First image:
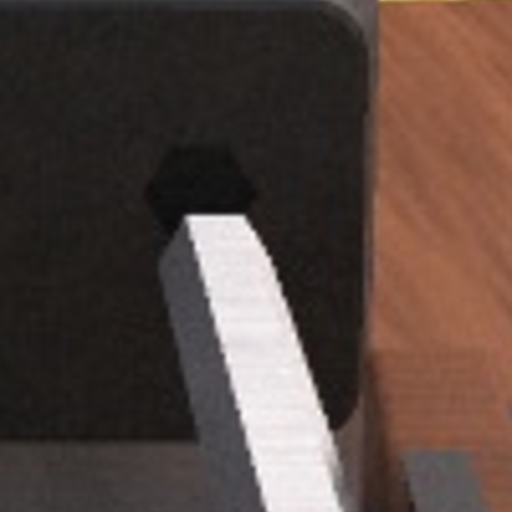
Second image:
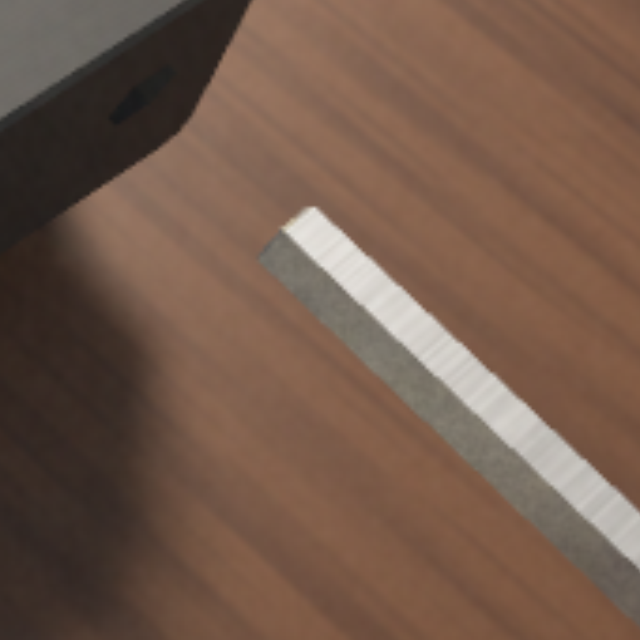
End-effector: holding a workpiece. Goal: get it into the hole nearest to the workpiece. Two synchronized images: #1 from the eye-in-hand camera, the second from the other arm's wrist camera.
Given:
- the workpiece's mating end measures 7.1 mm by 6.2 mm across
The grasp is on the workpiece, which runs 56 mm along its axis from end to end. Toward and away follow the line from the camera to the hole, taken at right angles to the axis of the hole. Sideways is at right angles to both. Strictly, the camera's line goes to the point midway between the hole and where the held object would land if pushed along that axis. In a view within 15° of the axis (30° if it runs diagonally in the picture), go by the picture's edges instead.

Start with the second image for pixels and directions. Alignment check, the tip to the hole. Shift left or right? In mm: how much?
0.9 mm left

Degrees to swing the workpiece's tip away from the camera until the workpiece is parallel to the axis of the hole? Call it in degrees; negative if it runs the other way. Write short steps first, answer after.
If it were straight, the workpiece would be seen about 81° from end-on
It's seen about 83° from end-on
Its tail end leans 83 - 81 = 2° away from the camera, so its tip points towards the camera
So: 2

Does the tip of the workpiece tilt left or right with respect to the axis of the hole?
Left
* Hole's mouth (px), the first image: [199, 195]
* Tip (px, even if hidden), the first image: [213, 260]
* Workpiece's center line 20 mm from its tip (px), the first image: [244, 366]
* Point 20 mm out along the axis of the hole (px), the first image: [204, 287]
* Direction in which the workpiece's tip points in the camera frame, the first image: [-0.07, -0.35, 0.94]
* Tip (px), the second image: [284, 232]
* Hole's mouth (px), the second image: [142, 95]
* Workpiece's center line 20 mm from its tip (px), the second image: [476, 414]
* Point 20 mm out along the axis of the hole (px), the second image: [308, 274]
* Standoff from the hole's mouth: 16.3 mm
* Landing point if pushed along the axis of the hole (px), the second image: [149, 87]
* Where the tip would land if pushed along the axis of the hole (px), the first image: [209, 186]

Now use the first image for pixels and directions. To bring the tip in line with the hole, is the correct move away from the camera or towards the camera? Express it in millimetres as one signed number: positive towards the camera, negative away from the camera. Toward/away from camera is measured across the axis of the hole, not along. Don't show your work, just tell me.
-0.6
